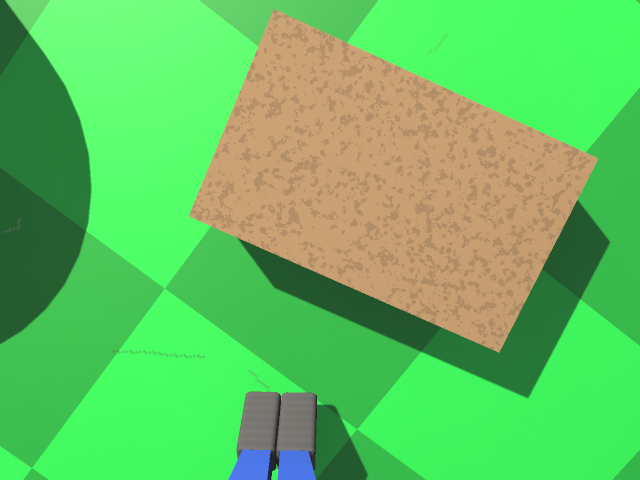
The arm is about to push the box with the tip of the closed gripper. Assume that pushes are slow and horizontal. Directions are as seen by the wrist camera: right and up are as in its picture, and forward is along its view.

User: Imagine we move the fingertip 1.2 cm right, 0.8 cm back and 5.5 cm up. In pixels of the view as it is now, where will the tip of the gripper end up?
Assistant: (332, 168)

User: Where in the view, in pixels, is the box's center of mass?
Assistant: (384, 185)

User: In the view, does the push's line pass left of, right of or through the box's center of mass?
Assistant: Left of it

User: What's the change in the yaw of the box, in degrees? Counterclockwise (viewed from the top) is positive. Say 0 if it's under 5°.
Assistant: -18

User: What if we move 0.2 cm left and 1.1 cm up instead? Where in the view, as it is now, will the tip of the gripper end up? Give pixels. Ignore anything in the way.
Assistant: (273, 356)

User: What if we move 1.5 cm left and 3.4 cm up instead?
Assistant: (219, 260)
